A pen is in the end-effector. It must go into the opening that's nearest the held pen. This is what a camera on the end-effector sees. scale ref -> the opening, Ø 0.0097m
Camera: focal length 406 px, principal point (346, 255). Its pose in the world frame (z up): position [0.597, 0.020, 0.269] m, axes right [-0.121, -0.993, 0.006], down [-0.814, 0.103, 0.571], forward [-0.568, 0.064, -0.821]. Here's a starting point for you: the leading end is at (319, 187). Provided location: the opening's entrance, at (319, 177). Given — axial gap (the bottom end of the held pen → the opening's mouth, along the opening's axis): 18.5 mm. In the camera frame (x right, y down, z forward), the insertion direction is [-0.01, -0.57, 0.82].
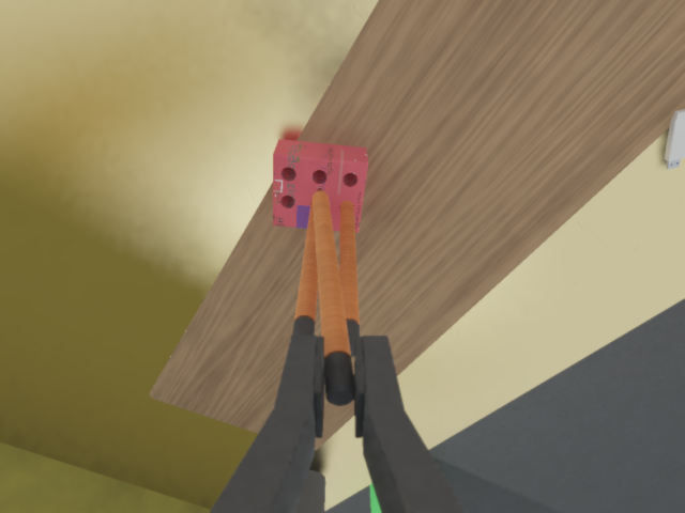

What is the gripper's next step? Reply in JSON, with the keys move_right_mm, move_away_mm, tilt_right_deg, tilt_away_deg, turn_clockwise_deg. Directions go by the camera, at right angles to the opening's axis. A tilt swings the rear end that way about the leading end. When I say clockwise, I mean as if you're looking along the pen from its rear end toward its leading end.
{"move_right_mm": -0.6, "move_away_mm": 1.5, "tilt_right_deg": -5, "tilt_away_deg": 1, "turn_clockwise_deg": 0}
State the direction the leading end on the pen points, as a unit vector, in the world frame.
[0.00, 0.09, -1.00]
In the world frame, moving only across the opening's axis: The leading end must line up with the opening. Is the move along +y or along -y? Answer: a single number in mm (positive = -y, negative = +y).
-0.9
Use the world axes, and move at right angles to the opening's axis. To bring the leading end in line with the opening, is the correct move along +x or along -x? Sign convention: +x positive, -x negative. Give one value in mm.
-1.3
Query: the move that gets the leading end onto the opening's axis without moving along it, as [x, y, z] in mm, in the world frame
[-1.3, 0.9, 0.0]
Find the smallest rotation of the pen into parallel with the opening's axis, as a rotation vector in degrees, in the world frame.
[-5, 0, 0]
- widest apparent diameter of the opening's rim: 15 px
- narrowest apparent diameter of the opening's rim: 14 px
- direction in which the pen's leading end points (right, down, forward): [-0.10, -0.56, 0.82]
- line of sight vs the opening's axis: 24°
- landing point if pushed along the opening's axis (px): (320, 175)
